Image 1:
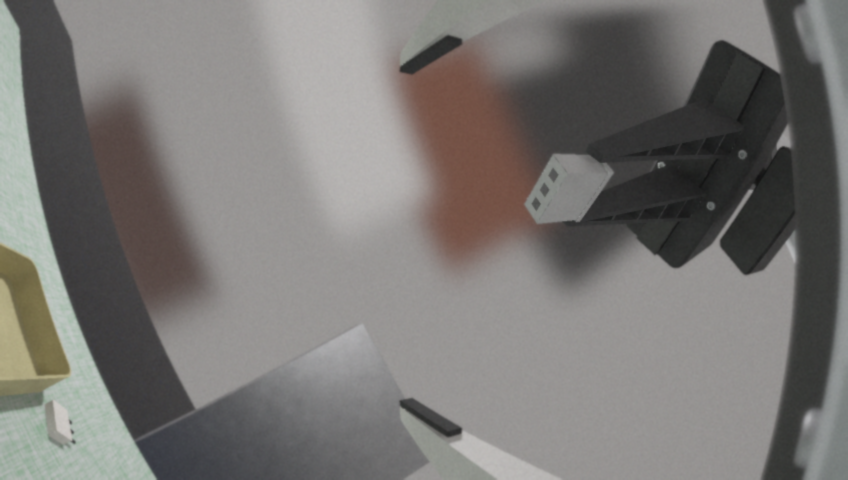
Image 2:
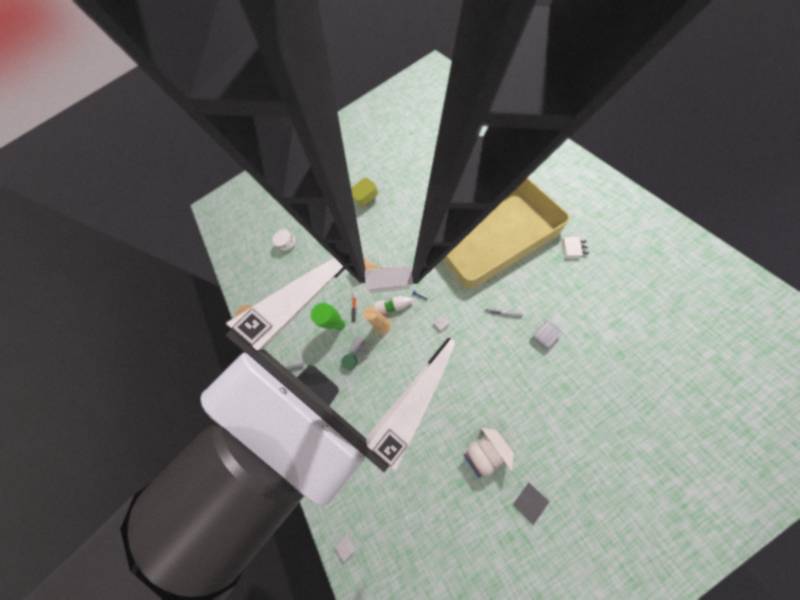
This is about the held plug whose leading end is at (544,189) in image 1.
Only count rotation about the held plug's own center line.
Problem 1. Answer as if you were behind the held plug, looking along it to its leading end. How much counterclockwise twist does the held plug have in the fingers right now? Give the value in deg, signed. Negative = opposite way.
7
